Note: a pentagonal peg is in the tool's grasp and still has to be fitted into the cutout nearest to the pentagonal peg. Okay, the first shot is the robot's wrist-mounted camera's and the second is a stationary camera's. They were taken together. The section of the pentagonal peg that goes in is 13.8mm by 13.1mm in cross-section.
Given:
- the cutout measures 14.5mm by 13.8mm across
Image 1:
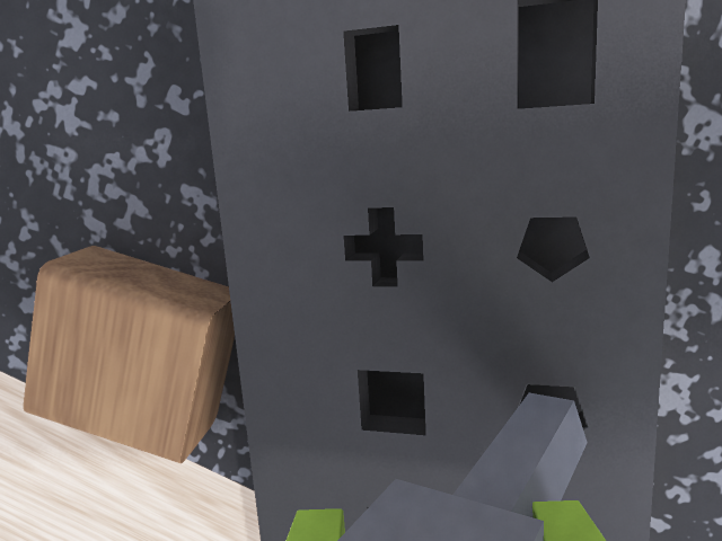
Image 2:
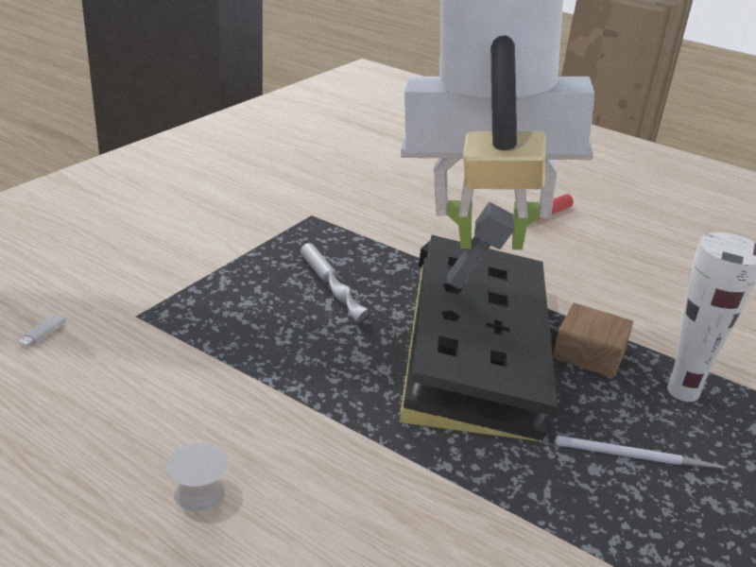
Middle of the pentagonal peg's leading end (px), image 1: (550, 423)
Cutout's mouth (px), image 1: (549, 413)
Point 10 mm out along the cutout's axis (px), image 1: (551, 438)
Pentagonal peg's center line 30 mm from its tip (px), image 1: (500, 506)
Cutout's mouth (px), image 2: (452, 288)
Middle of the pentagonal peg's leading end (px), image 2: (454, 282)
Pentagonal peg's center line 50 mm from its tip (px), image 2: (491, 229)
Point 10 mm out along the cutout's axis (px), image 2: (456, 276)
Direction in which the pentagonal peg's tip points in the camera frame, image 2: [-0.45, 0.71, 0.53]
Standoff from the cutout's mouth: 6.0 mm
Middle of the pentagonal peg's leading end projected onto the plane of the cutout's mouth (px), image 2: (452, 289)
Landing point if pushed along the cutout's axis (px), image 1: (550, 409)
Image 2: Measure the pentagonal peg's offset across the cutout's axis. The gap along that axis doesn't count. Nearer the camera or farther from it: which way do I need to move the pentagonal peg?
Farther from it.
